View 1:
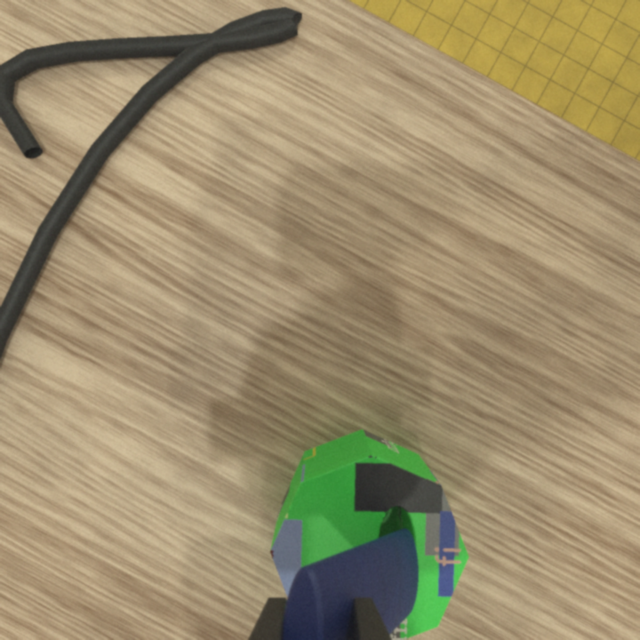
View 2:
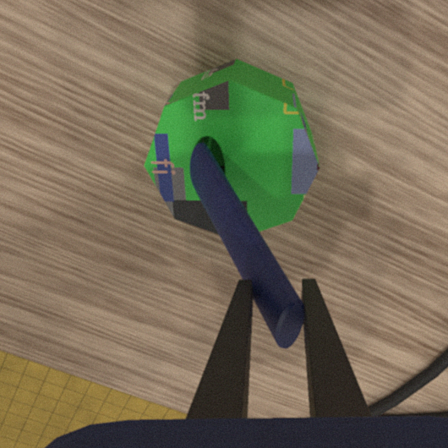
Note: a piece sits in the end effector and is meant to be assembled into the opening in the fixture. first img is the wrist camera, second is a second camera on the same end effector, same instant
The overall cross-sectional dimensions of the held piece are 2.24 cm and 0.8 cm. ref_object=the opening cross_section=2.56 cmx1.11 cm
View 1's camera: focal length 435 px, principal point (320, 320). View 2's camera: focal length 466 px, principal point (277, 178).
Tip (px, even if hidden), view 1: (405, 570)
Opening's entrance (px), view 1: (396, 549)
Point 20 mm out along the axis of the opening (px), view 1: (410, 591)
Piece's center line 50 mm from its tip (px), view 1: (331, 620)
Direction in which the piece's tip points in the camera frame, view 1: [0.45, 0.30, 0.84]
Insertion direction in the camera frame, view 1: [0.00, 0.00, 1.00]
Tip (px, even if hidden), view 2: (200, 167)
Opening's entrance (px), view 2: (208, 171)
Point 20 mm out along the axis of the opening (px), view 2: (200, 200)
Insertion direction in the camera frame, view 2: [-0.01, -0.44, 0.90]
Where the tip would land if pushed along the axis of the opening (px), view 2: (202, 162)
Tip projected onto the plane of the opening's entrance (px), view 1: (402, 561)

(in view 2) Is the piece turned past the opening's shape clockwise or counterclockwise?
counterclockwise

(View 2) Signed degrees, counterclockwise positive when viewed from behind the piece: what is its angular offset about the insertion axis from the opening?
+2

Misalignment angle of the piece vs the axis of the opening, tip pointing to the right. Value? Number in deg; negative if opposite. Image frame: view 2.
-31

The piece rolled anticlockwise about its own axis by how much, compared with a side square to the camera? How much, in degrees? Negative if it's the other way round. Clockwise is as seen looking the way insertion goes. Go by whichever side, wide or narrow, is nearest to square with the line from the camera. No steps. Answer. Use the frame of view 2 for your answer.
-19

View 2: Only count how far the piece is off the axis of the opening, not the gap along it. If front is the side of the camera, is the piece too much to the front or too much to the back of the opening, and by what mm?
Too much to the front, 2.8 mm.

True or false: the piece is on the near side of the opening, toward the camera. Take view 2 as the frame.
True

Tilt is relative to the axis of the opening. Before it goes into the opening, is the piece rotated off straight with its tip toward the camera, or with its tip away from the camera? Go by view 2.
It's rotated with its tip toward the camera.

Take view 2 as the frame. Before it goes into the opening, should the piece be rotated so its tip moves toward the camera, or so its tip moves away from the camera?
It should be rotated so its tip moves away from the camera.
